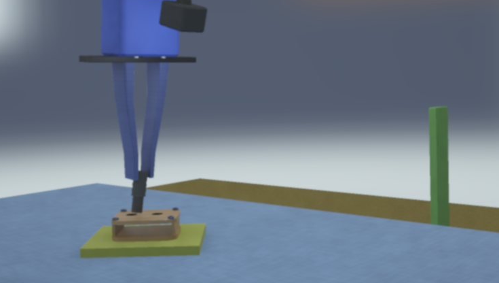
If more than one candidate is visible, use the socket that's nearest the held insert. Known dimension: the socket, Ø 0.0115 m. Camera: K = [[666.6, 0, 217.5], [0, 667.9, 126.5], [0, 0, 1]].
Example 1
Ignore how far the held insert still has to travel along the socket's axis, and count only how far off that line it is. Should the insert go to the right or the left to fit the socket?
It should go to the left.
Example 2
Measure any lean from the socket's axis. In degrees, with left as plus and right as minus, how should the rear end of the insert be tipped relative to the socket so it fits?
+8°
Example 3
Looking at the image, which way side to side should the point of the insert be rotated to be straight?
Right
